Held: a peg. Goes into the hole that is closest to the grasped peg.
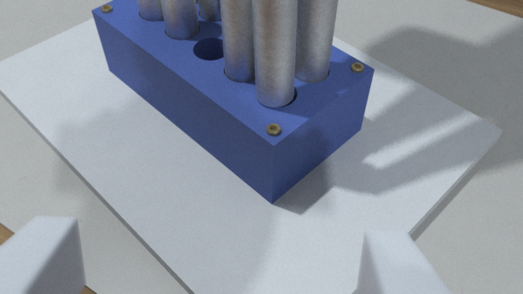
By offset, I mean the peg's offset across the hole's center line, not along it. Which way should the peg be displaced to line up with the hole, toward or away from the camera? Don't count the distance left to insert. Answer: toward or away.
away

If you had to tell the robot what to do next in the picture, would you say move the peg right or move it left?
I'd say move it right.

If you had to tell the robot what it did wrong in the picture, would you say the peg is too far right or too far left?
I'd say it's too far left.

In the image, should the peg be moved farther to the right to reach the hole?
Yes
